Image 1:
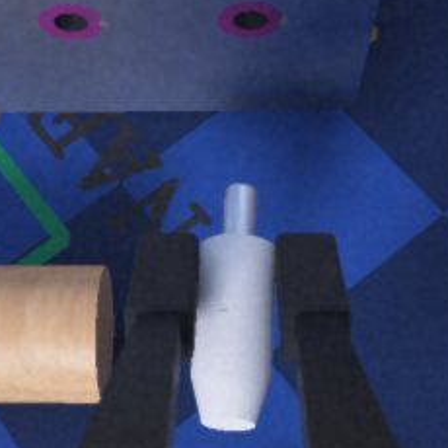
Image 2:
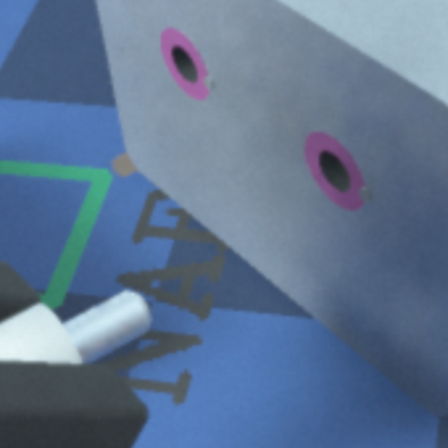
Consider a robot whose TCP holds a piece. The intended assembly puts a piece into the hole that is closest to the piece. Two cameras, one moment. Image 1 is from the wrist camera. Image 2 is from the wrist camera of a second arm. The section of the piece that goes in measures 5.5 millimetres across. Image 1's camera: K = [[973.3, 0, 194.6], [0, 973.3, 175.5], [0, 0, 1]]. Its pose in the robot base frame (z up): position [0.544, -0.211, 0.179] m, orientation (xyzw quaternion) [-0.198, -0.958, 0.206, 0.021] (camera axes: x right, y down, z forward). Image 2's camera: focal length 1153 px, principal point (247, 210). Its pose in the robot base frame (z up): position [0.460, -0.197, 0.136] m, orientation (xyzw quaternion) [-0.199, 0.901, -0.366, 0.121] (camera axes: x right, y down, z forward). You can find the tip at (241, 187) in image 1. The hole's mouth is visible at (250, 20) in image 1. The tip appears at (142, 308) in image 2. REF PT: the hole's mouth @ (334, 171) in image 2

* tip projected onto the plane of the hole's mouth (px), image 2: (326, 187)

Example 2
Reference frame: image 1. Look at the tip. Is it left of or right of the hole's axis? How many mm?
1.7 mm left
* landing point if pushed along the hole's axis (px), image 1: (240, 32)
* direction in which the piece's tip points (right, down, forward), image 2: [0.80, -0.42, 0.42]
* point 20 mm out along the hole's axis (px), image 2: (212, 250)
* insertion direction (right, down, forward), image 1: [0.01, -0.92, 0.40]

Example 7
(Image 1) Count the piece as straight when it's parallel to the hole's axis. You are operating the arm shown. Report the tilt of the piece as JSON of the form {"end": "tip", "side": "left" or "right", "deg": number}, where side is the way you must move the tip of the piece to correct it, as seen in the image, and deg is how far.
{"end": "tip", "side": "left", "deg": 3}

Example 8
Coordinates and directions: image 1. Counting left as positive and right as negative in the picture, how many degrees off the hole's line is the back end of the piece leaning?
3°
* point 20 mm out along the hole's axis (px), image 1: (251, 123)
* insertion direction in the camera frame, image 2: [0.76, -0.49, 0.42]

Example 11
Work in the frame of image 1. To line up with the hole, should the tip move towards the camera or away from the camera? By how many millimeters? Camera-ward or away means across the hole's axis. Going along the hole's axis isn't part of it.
4.0 mm towards

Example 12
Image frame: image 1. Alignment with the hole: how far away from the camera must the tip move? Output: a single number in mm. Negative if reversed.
-4.0
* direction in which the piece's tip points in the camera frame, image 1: [0.07, -0.89, 0.46]

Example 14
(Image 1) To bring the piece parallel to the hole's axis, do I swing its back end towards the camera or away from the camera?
away

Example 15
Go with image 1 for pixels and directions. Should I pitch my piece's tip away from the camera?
No.
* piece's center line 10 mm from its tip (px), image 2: (69, 347)
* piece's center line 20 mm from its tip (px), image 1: (235, 302)
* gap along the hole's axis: 30.0 mm
